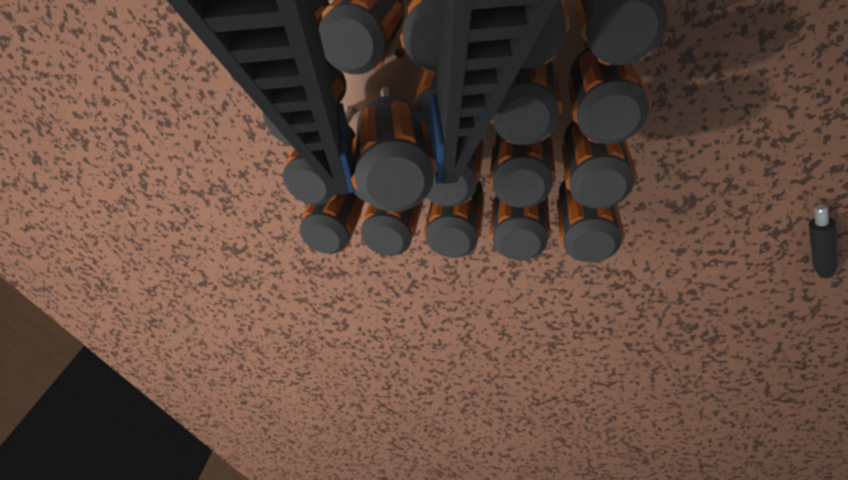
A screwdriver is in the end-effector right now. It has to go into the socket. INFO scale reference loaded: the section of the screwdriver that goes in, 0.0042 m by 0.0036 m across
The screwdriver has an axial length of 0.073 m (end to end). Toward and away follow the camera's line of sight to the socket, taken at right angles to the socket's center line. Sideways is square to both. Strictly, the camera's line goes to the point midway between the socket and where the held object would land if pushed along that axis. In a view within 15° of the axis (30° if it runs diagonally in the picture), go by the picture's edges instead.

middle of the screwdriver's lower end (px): x=385, y=91
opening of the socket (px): x=399, y=53
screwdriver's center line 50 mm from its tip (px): x=391, y=147
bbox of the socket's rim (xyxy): [394, 48, 404, 58]
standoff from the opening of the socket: 40.3 mm
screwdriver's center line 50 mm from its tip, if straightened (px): x=352, y=158
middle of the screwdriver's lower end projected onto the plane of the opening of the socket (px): x=404, y=54
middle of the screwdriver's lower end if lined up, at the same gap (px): x=380, y=90
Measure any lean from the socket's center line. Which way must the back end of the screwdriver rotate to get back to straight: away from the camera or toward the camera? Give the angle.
Away from the camera, 10.8°
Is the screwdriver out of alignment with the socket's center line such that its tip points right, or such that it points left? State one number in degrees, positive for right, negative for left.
-10.2
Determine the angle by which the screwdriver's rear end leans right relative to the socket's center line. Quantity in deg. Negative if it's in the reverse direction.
10.2
